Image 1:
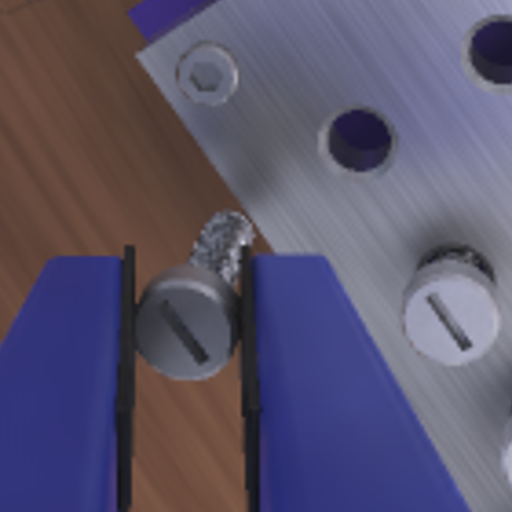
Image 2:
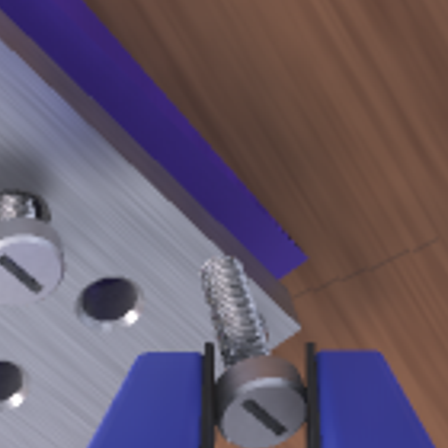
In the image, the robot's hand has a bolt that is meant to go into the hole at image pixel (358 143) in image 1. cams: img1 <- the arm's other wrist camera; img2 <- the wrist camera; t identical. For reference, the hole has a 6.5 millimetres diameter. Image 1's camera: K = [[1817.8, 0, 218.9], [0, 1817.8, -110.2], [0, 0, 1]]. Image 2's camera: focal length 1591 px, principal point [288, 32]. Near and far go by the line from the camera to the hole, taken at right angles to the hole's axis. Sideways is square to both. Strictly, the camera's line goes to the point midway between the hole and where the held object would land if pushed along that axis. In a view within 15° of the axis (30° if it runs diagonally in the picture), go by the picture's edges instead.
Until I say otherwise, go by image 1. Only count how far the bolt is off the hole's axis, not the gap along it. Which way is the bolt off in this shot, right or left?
It's off to the left.
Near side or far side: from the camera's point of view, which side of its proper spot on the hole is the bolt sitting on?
Far side
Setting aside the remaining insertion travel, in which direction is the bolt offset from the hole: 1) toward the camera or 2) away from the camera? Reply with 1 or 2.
2
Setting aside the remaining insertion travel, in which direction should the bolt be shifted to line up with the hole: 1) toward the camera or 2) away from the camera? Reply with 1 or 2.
1
